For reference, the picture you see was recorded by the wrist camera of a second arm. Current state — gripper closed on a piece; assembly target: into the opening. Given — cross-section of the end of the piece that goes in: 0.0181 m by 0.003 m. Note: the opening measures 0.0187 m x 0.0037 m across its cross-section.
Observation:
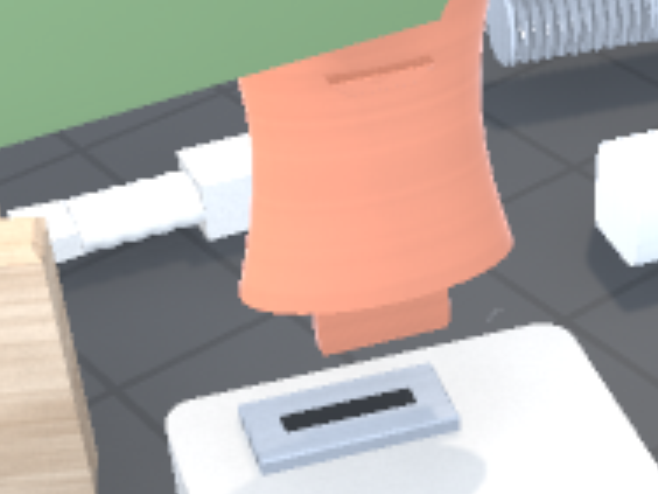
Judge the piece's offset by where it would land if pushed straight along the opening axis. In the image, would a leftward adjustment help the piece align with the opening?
Yes
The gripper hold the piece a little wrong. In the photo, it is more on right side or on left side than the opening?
Right side
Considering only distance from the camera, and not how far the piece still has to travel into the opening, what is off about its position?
It is too far from the camera
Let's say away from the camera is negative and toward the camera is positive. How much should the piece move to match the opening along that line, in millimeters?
+3.8 mm
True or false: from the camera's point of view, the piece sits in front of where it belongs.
False
